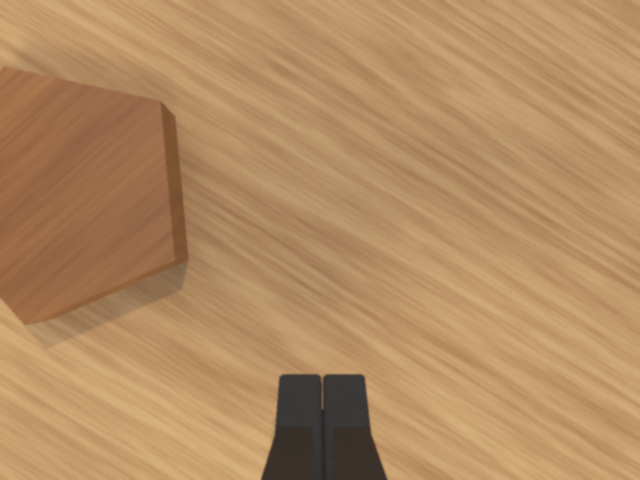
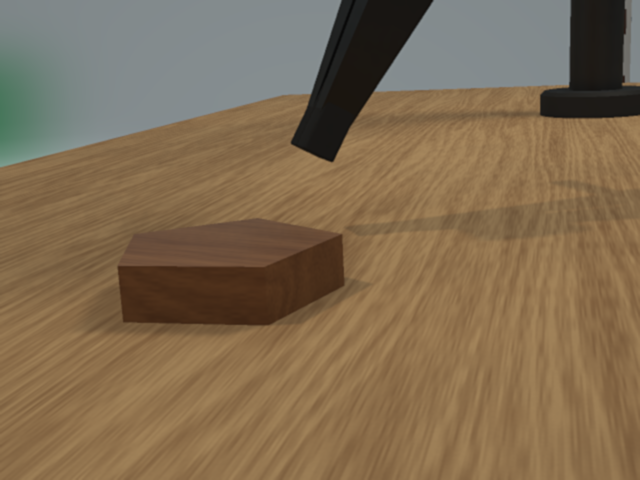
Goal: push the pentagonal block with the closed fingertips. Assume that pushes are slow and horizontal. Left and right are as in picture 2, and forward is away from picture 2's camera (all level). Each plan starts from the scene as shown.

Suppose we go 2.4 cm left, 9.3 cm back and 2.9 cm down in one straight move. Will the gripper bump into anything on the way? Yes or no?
Yes

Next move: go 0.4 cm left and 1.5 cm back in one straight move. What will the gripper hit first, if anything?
Nothing

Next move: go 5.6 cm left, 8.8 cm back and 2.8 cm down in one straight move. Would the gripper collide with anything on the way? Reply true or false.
true

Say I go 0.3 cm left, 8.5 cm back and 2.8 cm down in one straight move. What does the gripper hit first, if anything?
The pentagonal block

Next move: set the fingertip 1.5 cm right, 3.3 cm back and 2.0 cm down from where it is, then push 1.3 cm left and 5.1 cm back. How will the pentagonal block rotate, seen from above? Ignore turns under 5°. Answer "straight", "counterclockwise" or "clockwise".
clockwise

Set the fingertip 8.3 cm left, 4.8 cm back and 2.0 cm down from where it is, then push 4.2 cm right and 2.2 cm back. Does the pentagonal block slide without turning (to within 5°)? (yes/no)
yes

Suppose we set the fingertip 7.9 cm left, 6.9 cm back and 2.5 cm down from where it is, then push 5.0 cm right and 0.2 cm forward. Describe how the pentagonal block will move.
It slides, and turns clockwise by about 25° (seen from above).

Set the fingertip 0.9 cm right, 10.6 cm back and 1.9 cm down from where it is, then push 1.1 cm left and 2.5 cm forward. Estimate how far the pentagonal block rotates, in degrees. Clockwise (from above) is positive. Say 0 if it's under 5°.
-24

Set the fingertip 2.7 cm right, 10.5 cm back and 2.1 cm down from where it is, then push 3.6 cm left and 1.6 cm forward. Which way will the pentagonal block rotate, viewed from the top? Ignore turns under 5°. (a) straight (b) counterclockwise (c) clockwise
a
